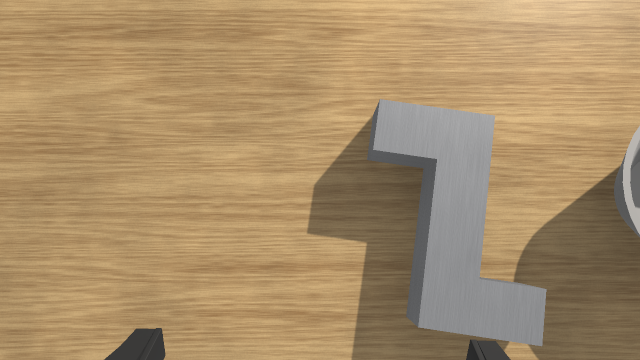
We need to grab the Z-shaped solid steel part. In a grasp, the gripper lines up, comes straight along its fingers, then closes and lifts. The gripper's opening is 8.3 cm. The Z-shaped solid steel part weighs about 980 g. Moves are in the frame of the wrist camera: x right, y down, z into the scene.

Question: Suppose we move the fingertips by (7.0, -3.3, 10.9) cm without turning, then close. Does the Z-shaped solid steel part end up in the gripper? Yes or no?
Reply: Yes

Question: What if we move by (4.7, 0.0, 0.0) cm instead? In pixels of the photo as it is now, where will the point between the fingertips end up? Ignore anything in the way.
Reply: (486, 346)

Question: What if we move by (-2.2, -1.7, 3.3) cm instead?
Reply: (254, 261)

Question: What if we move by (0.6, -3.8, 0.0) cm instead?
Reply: (336, 206)
